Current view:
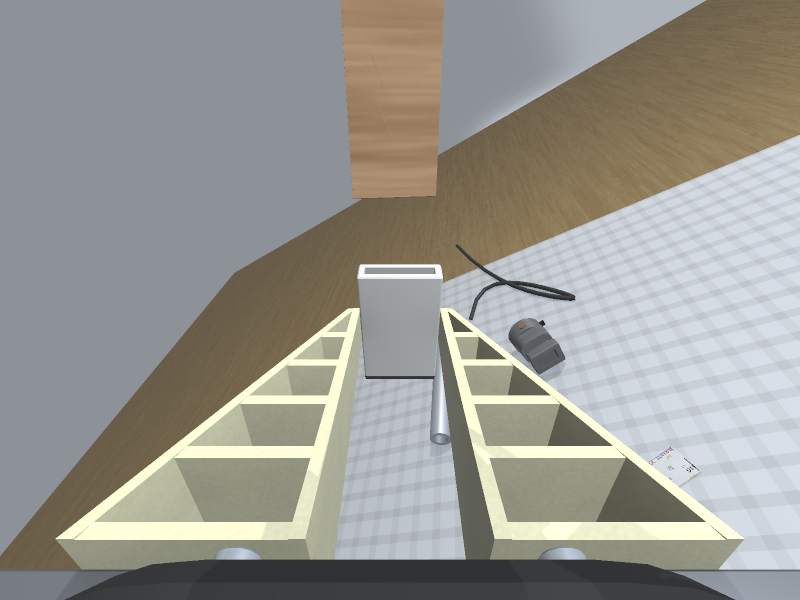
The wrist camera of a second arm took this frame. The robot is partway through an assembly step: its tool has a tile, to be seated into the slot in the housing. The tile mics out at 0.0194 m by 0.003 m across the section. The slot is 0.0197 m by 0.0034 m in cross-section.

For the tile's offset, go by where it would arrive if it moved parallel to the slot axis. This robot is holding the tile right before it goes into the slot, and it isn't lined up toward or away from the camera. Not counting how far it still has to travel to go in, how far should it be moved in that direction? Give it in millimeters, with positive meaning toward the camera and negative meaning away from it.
-3 mm

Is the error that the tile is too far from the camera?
No

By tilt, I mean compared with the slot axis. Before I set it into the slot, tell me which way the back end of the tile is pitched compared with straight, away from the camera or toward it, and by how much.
Away from the camera by 9°

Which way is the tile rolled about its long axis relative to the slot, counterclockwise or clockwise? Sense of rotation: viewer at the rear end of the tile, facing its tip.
counterclockwise

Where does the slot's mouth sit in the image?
(399, 270)

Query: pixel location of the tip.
(394, 196)

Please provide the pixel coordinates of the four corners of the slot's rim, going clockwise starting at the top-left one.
(365, 267), (434, 267), (435, 273), (364, 273)

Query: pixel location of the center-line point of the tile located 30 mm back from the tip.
(392, 41)

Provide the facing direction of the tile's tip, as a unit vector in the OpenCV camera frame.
[0.00, 0.89, 0.46]

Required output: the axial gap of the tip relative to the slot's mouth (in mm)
23 mm

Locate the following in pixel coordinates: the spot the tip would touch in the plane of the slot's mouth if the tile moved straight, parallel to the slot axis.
(395, 277)

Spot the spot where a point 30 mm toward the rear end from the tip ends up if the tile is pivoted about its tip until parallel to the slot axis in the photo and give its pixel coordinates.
(392, 39)
